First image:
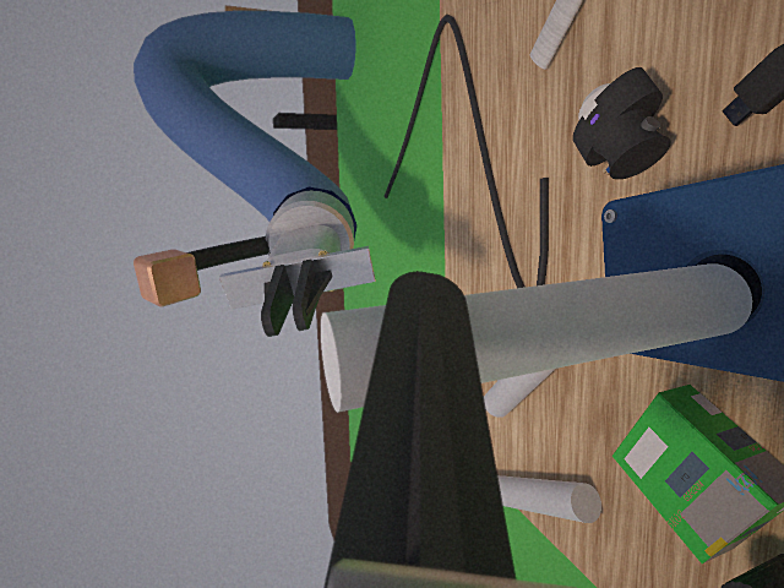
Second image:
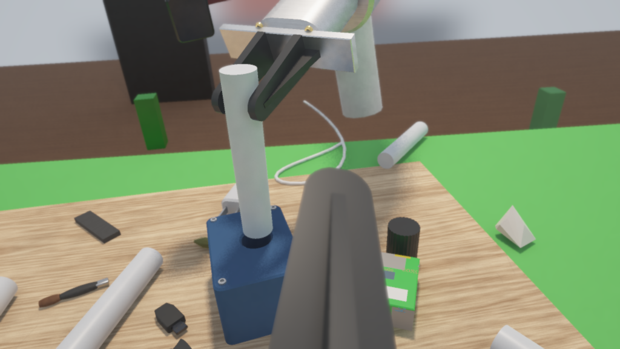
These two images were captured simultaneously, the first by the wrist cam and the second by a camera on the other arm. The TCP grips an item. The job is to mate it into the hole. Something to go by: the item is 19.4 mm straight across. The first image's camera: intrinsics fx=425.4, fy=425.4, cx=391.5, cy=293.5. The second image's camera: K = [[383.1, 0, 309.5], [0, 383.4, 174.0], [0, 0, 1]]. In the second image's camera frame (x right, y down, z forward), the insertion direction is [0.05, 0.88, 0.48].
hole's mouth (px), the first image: (718, 289)
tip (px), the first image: (712, 299)
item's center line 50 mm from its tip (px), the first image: (560, 324)
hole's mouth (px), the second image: (256, 237)
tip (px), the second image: (257, 228)
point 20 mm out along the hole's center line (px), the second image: (252, 212)
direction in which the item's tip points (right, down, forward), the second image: [0.03, 0.86, 0.52]
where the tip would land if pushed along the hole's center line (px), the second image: (258, 235)
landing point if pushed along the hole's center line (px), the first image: (725, 297)
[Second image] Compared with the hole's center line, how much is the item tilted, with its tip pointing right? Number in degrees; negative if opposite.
-1
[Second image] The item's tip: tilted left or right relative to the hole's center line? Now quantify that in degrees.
left, 1°
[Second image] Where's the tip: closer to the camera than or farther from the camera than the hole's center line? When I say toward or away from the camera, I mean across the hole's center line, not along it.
farther
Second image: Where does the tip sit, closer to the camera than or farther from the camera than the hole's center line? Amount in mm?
farther, 2.0 mm
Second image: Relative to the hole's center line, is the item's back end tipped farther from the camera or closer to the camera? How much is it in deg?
closer, 2°
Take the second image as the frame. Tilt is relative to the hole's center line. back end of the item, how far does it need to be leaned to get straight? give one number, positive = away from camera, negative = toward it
+2°
